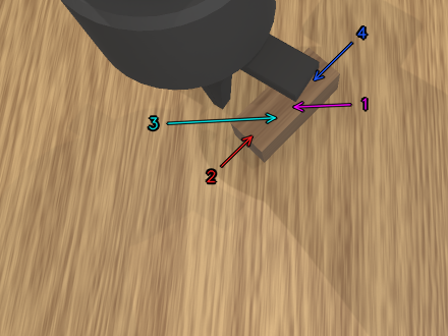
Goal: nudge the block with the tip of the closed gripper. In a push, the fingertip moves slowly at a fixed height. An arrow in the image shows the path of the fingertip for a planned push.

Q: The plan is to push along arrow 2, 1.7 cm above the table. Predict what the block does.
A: It slides along with almost no turn.
